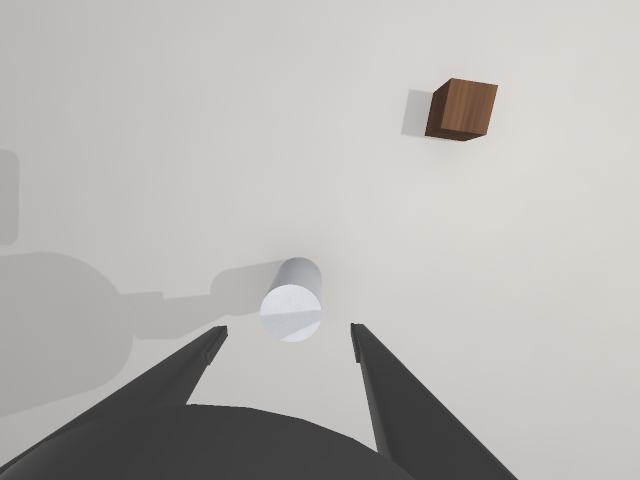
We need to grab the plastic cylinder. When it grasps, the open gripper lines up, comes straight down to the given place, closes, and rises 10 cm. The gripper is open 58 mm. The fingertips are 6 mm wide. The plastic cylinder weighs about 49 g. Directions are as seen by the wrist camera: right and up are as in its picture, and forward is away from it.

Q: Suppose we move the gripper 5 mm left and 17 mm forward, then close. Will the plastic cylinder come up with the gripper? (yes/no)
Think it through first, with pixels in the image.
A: Open fingertips: (228, 319) and (337, 317)
Their height above the table: 66 mm
Way in: clear.
Between the pads: nothing. They close 6 mm short of it.
Answer: no
